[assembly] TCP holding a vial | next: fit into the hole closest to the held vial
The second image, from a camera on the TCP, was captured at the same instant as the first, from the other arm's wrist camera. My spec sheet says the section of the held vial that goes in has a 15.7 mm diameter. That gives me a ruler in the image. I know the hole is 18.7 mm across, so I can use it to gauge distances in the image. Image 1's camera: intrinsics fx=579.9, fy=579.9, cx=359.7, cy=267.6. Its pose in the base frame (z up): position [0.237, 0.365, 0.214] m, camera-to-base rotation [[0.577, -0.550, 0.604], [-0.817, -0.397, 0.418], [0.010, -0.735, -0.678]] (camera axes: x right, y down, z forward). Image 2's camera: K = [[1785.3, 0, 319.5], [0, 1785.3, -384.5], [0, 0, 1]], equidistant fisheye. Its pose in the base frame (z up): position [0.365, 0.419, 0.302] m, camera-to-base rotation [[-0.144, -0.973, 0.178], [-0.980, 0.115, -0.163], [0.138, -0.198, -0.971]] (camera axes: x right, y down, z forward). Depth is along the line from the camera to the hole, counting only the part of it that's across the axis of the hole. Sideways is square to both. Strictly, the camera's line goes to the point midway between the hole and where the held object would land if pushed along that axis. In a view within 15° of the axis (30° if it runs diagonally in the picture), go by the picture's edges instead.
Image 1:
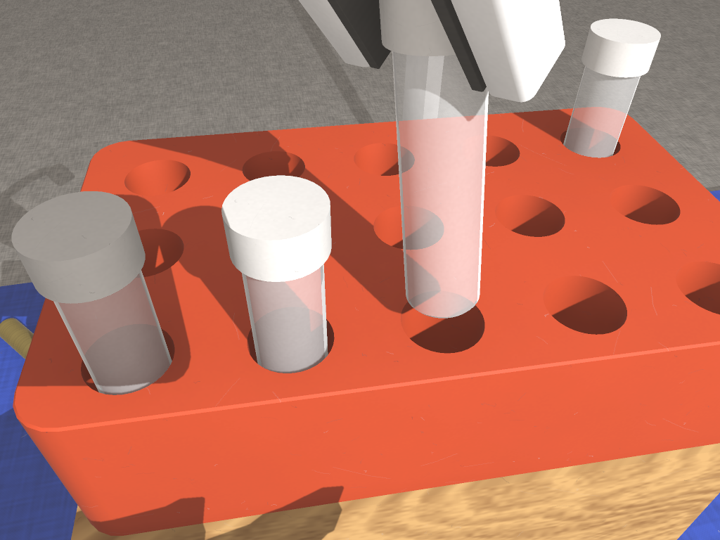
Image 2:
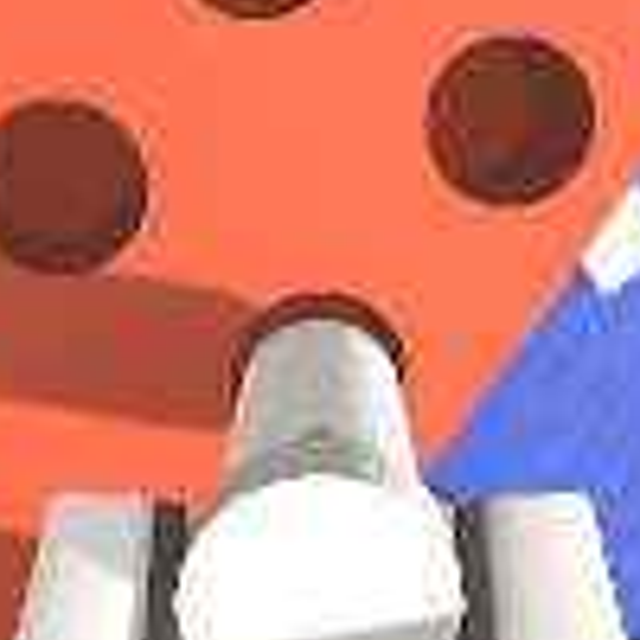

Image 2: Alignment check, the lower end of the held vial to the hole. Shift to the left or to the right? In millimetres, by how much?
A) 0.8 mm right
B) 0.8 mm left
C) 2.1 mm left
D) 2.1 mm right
A
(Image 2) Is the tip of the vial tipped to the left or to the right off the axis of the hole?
right
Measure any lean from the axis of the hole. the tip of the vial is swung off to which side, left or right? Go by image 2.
right
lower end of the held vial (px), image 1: (442, 296)
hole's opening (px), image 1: (442, 320)
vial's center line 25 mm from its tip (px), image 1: (441, 195)
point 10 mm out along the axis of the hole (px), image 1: (447, 288)
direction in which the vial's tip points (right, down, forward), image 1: [0.09, 0.79, 0.60]
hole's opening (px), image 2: (319, 377)
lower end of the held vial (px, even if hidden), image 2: (319, 393)
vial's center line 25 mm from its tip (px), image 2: (319, 458)
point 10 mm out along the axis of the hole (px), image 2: (333, 398)
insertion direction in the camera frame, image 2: [-0.14, 0.20, 0.97]
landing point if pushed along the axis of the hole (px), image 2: (310, 378)
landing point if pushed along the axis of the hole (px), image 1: (439, 318)
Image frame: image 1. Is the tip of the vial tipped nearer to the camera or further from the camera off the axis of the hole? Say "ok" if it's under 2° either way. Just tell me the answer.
nearer
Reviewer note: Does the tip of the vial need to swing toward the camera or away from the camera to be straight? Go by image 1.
The tip needs to swing 4° away from the camera.
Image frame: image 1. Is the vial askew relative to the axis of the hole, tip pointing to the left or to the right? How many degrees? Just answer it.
7° right
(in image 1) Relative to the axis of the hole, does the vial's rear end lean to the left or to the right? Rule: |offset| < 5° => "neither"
left
